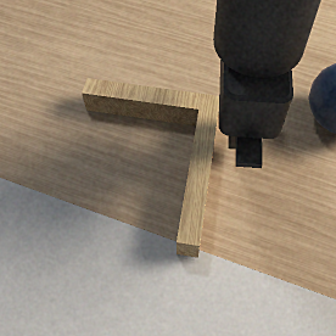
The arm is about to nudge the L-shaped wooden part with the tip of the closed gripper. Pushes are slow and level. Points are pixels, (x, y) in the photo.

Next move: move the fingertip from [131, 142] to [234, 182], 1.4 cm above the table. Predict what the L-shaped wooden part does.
It slides, and turns counterclockwise by about 10° (seen from above).
